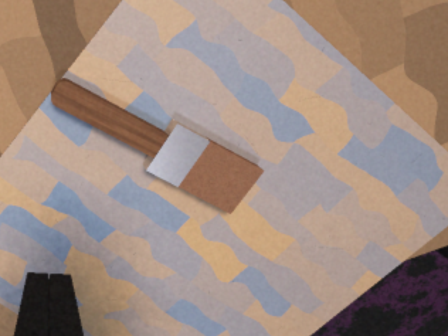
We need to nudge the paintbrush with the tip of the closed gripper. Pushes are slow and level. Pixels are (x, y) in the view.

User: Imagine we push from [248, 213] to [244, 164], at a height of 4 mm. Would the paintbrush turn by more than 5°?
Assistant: Yes
